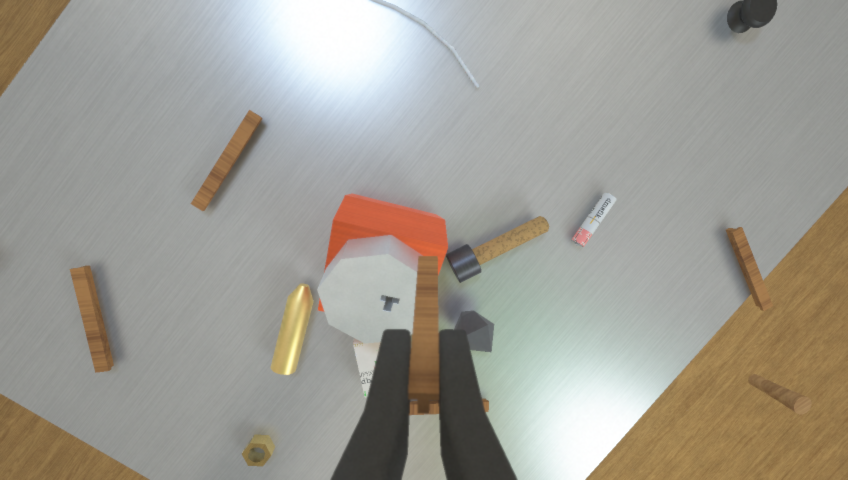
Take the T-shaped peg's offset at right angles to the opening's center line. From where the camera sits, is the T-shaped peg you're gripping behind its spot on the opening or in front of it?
In front
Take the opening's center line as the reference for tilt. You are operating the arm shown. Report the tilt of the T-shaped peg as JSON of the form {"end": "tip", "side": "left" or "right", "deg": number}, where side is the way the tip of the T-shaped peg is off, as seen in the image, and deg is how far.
{"end": "tip", "side": "right", "deg": 2}
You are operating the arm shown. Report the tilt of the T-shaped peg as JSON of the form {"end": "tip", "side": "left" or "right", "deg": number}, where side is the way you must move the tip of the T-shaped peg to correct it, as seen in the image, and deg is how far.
{"end": "tip", "side": "left", "deg": 2}
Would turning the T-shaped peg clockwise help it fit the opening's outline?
Yes.
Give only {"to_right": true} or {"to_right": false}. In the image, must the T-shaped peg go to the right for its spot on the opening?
{"to_right": false}
